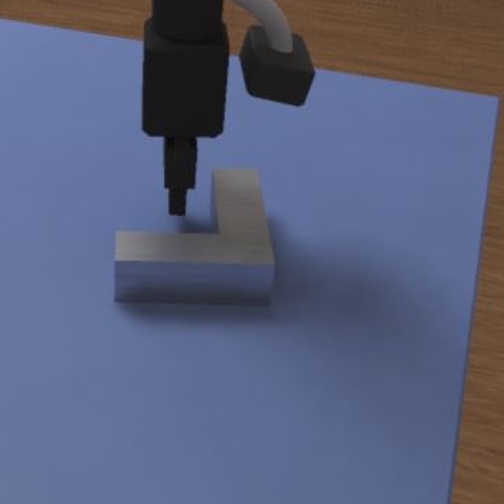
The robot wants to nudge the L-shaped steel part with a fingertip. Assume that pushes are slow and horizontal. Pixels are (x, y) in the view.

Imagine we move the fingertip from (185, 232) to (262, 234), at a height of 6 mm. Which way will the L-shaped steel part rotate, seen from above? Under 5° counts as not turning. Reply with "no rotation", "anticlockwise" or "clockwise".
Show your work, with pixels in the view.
In the view, it goes mostly right.
The center of mass is at (213, 245). Projected to the push's height, it's at (212, 257).
The push's line passes above the center of mass.
Pushing right, above the center of mass, turns it clockwise.
Answer: clockwise
